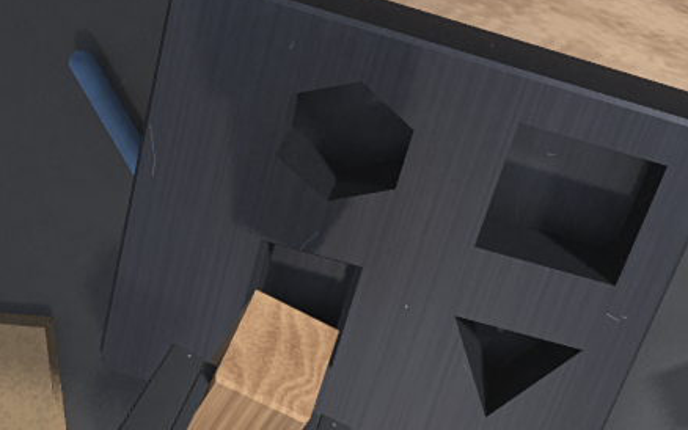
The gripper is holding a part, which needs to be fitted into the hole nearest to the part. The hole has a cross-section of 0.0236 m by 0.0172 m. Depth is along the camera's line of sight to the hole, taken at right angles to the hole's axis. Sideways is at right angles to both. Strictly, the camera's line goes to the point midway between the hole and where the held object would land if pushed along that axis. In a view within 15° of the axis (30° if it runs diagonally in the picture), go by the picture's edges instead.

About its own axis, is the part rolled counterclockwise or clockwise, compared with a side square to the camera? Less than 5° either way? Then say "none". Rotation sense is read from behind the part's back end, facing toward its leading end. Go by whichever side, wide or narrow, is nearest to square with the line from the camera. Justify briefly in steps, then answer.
Across its leading end, its midline runs from (232, 332) to (307, 368)
Square to the camera, that would run from (229, 336) to (309, 364)
So it's rolled about 9° clockwise
=> clockwise

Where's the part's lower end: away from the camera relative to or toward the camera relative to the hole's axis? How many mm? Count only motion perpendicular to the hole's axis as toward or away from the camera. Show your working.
Leading end at (269, 350), hole at (297, 305)
Gap along the axis ≈ 16.0 mm
Pushed straight in, it lands at (295, 288)
Its miss has a component of 15.7 px toward the camera
Scale that way ≈ 4.1 px/mm
Offset = 15.7 / 4.1 = 3.8 mm
=> toward, 3.8 mm

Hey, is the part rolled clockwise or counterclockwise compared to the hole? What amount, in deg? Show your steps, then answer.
Across its leading end, its midline runs from (232, 332) to (307, 368)
Matched to the hole, that would run from (228, 339) to (310, 361)
So it's rolled about 15° clockwise
=> clockwise, 15°
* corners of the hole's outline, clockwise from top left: (266, 247), (354, 270), (325, 361), (241, 339)
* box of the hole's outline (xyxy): [241, 247, 354, 361]
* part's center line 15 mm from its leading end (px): (241, 419)
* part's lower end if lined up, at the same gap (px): (271, 368)
